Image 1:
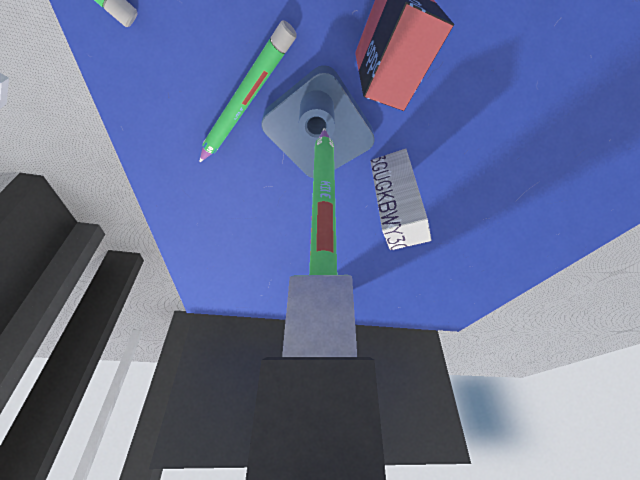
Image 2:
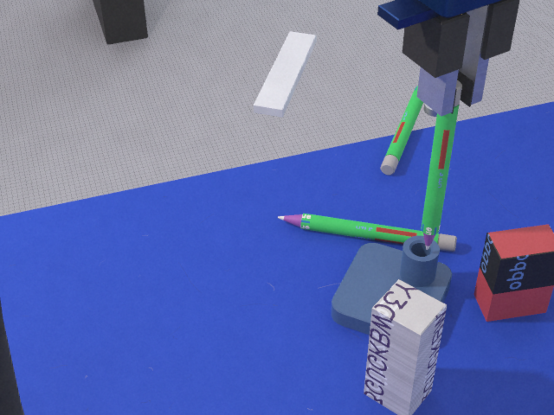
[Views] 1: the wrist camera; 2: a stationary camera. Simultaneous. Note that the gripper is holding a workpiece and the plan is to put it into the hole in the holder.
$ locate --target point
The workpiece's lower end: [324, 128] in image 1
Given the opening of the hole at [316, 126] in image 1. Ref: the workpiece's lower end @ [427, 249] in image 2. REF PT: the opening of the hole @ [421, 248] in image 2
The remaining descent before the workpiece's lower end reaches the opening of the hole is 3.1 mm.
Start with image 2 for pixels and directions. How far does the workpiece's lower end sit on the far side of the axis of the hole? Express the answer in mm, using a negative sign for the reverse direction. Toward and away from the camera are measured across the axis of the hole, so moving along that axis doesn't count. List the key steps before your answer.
Image 2: leading end at [427, 249], hole at [421, 248]
Image 1: leading end at [324, 128], hole at [316, 126]
Let g be the gap along the axis, d the offset away from image 2's camera, and s the offset to the right in image 2
s ≈ 3.7 mm
In image 2 it looks -0.1 mm out along the axis: 0.71 g + 0.7 d = -0.1
In image 1 it looks 0.9 mm out along the axis: 0.52 g - 0.55 d - 0.66 s = 0.9
Solving: g = 3.0 mm, d = -3.2 mm
Answer: -3.2
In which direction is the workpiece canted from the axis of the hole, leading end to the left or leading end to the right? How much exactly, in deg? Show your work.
Leading end at [427, 249]
50 mm back along its center line: [436, 189]
If it were straight, that would be at [435, 190]
The difference has a component of 0.0 px to the left
At about 1.69 px/mm, that's 0.0 / 1.69 = 0.0 mm
Its back end leans asin(0.0 / 50) = 0° that way
Answer: 0 deg
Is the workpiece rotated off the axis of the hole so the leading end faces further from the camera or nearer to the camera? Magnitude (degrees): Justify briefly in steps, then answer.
If it were straight, the workpiece would be seen about 45° from end-on
It's seen about 46° from end-on
Its back end leans 46 - 45 = 1° further from the camera, so its leading end points nearer to the camera
Answer: 1 deg nearer
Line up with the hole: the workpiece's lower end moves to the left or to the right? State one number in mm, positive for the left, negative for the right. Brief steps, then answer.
Leading end at [427, 249], hole at [421, 248]
Gap along the axis ≈ 3.1 mm
Pushed straight in, it lands at [426, 252]
Its miss has a component of 5.9 px to the right
Scale that way ≈ 1.58 px/mm
Offset = 5.9 / 1.58 = 3.7 mm
Answer: 3.7
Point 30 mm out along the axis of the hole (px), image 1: [316, 155]
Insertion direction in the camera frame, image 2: [0.01, 0.73, 0.68]
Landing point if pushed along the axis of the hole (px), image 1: [324, 126]
